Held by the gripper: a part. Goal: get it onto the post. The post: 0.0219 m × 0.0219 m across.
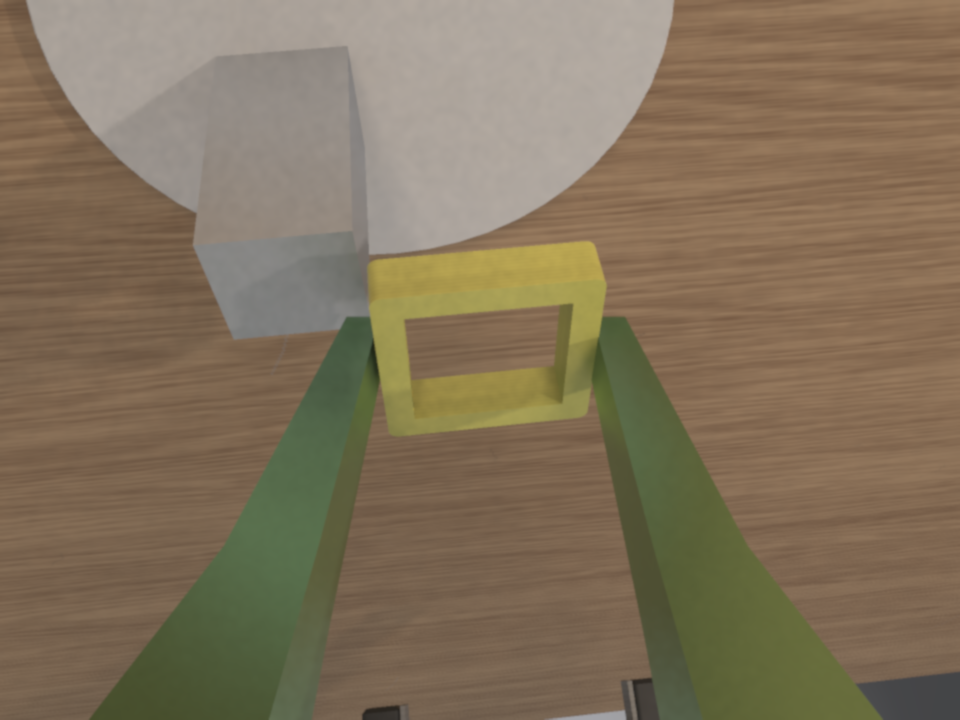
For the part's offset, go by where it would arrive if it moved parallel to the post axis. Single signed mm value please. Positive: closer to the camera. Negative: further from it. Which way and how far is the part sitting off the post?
-0.8
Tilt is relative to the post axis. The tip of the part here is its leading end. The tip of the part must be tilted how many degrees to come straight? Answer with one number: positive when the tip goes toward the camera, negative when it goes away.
+4°
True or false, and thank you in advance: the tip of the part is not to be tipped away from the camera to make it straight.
True
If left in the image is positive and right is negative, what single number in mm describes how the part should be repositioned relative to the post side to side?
+28.1 mm
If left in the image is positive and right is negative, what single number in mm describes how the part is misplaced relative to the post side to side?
-28.1 mm
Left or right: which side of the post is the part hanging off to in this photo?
right
